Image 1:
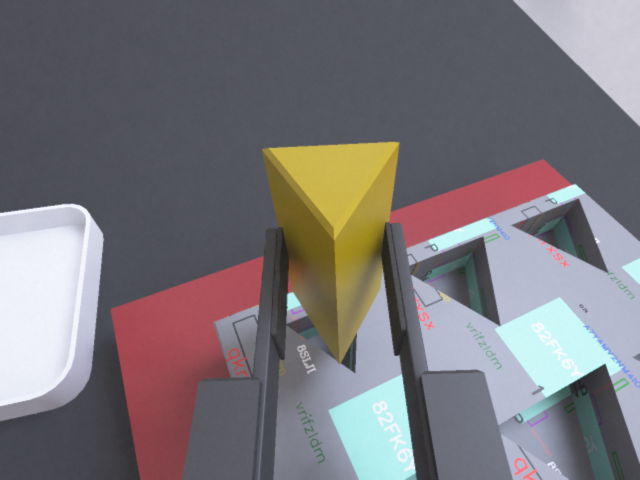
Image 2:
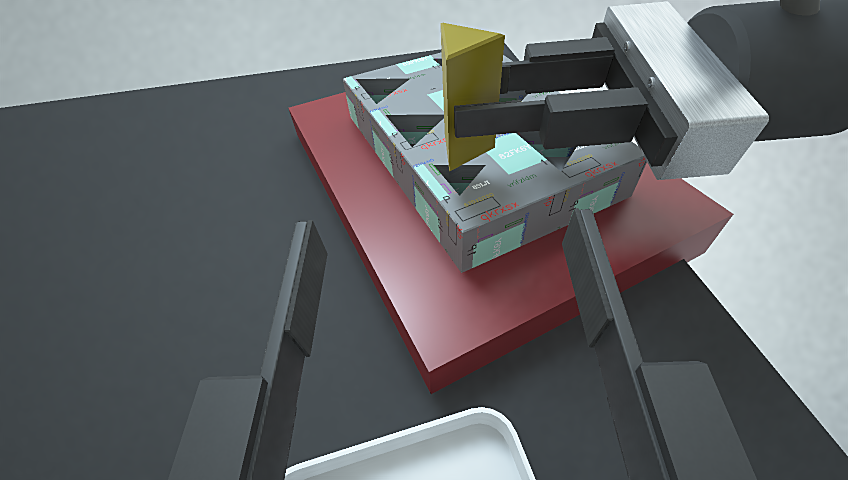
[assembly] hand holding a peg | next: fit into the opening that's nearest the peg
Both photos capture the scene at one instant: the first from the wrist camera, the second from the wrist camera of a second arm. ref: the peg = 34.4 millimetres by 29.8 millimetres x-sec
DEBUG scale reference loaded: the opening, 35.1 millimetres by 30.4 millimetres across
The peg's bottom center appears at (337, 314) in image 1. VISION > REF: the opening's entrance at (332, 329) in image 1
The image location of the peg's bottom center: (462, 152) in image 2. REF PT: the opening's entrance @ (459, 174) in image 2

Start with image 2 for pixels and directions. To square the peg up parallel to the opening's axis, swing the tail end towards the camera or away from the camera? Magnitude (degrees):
away, 6 degrees

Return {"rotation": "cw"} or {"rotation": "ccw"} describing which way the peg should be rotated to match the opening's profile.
{"rotation": "ccw"}

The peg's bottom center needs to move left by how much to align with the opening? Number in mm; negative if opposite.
1.7

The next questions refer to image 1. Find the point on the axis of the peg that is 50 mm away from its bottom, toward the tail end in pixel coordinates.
(333, 232)

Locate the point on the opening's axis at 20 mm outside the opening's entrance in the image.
(336, 308)

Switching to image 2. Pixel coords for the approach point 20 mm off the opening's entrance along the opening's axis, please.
(460, 149)

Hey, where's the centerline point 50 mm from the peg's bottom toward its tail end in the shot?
(463, 80)

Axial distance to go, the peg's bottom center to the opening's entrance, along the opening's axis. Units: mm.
17.9 mm

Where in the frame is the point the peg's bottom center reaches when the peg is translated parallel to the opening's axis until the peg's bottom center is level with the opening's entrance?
(462, 174)

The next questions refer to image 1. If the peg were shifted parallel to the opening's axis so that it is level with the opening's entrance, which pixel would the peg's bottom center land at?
(334, 333)
